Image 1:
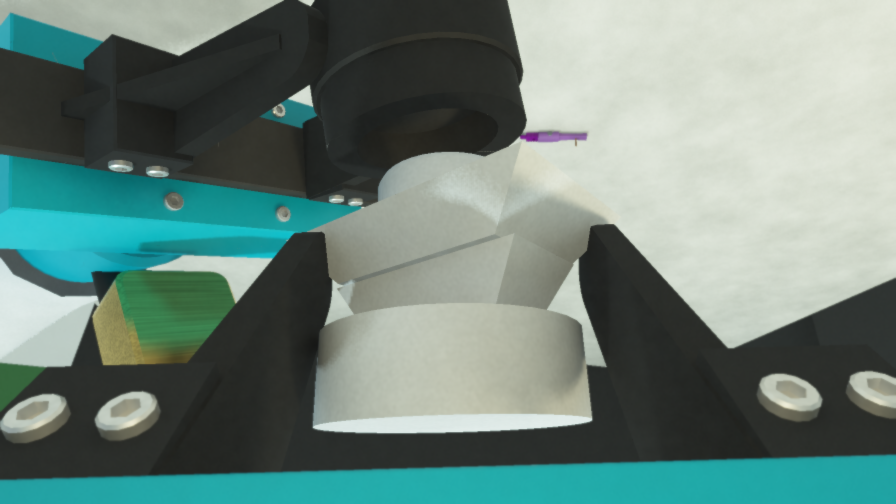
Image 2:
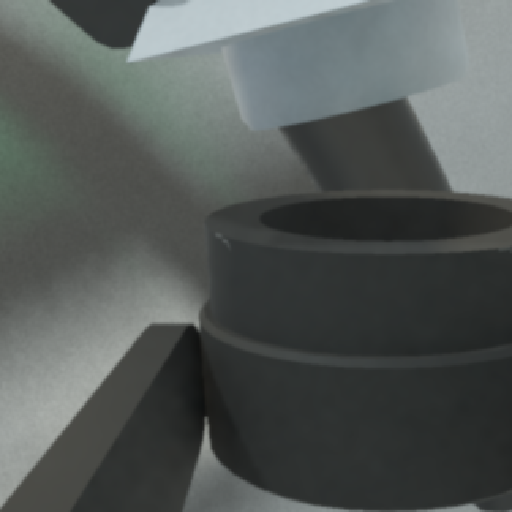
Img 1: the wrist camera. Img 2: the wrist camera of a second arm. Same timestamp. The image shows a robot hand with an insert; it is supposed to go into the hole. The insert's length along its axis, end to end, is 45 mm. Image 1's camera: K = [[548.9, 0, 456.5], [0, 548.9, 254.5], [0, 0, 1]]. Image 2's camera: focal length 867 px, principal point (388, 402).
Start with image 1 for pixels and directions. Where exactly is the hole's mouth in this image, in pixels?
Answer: (428, 142)
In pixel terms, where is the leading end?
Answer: (447, 186)
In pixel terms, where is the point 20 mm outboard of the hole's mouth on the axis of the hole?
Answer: (445, 233)
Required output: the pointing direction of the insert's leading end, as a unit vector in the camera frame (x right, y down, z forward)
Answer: [-0.03, -0.94, 0.35]
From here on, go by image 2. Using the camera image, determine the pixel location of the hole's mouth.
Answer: (388, 215)
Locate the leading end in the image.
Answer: (357, 102)
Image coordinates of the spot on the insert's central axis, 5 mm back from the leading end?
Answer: (347, 56)
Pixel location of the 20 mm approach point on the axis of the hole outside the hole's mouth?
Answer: (389, 27)
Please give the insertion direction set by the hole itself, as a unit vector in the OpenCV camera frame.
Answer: [0.00, 0.93, 0.37]
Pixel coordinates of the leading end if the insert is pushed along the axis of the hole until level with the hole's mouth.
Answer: (358, 208)
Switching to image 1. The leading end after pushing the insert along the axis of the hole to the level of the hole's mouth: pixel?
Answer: (436, 128)
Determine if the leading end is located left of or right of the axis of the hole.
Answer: Right
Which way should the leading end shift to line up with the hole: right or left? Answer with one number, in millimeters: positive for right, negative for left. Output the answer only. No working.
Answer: -2
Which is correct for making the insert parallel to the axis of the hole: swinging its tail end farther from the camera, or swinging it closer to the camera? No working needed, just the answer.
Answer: Farther
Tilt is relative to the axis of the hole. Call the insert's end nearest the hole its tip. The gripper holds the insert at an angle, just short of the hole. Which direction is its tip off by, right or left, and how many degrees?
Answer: Right, 9 degrees
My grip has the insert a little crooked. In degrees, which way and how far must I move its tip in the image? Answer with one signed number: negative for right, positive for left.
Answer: 9°
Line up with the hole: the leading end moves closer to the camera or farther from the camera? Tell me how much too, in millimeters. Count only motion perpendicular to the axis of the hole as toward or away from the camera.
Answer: Farther, 6 mm
